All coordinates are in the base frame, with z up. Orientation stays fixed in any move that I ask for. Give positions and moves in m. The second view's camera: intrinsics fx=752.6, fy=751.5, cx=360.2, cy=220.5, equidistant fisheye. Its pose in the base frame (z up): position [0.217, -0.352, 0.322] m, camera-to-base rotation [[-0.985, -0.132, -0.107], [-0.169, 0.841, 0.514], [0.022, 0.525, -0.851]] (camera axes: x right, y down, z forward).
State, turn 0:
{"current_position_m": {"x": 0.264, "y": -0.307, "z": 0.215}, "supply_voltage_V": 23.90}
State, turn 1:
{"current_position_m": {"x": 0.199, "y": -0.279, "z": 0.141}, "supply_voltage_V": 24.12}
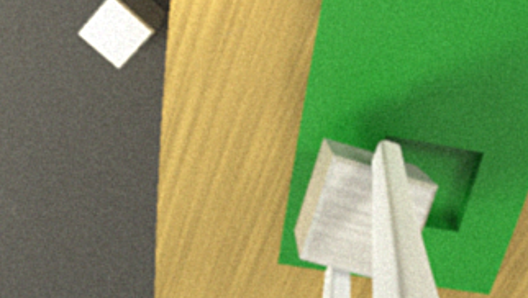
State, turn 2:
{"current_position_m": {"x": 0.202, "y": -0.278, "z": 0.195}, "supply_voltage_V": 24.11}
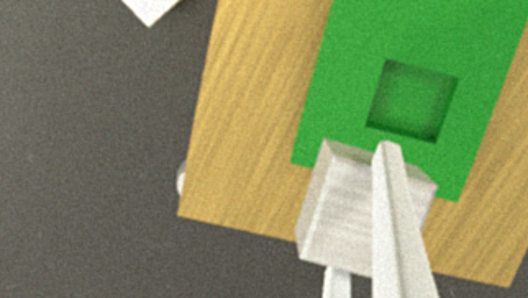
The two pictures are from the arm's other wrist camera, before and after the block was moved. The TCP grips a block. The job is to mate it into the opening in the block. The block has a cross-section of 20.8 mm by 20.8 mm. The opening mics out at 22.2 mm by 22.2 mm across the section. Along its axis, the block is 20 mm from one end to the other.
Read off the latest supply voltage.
24.11 V
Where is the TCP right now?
{"x": 0.202, "y": -0.278, "z": 0.195}
